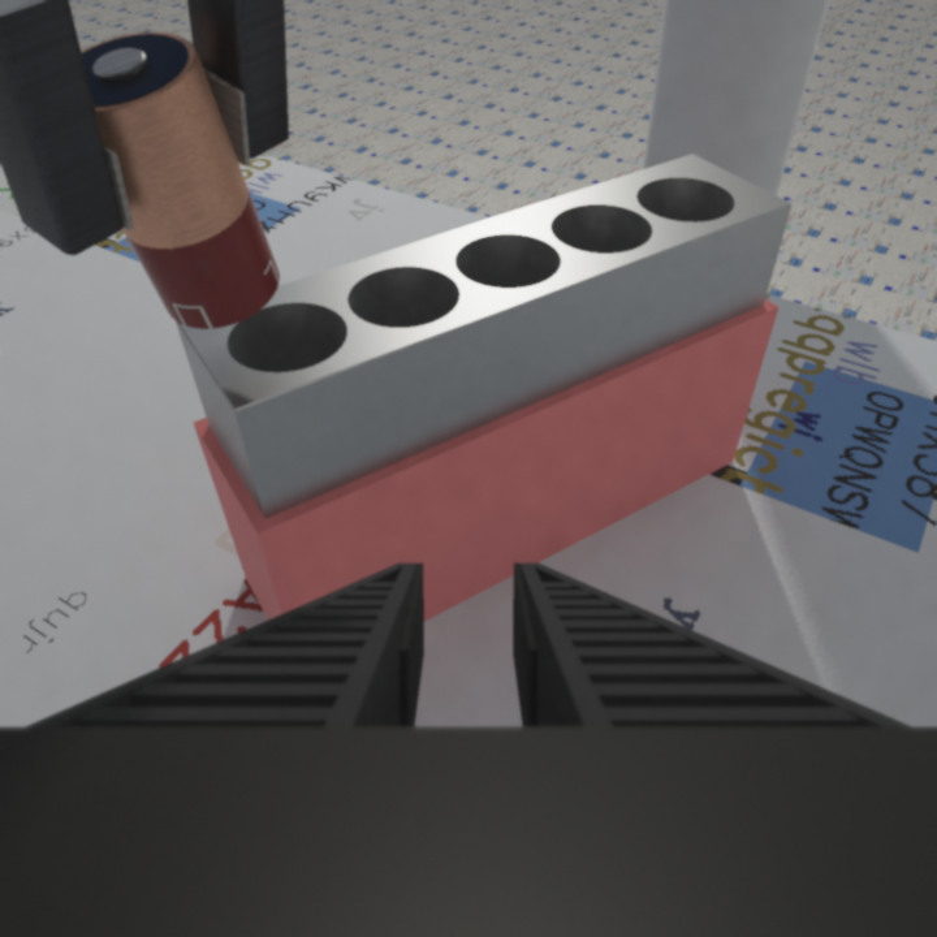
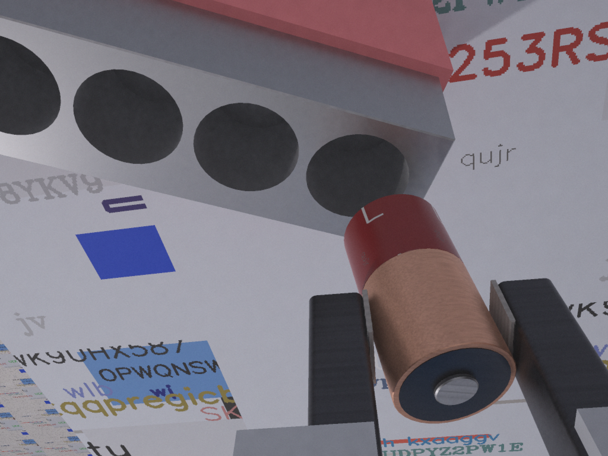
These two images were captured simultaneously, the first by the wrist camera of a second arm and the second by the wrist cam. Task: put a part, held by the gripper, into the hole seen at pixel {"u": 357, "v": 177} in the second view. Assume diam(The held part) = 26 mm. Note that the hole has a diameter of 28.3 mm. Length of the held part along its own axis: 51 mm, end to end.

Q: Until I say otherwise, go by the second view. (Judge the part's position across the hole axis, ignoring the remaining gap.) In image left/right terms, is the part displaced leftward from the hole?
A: No

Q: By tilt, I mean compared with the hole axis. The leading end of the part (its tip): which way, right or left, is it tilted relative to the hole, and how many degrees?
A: Left, 11°

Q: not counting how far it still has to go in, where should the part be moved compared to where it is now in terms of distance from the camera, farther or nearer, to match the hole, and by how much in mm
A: nearer, 8.7 mm

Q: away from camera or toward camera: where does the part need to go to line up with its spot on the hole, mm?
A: toward camera, 8.7 mm

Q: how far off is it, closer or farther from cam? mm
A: farther, 8.7 mm
